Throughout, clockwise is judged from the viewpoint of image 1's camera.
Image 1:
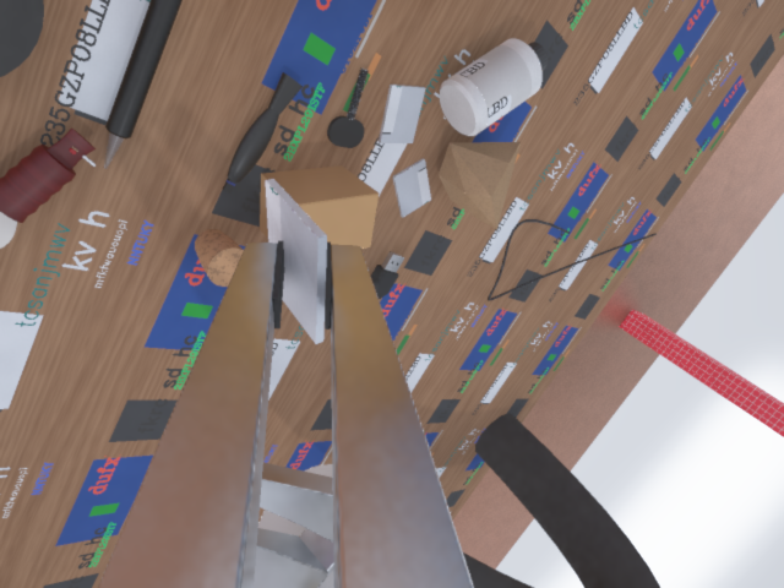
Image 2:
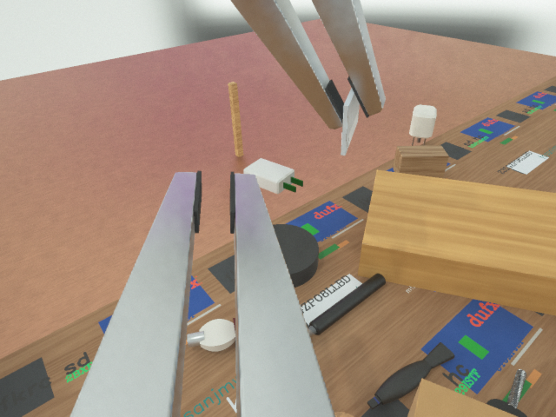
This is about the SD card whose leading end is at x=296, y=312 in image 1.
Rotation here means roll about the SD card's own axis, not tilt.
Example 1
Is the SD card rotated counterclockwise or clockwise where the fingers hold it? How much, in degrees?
counterclockwise, 29.6 deg
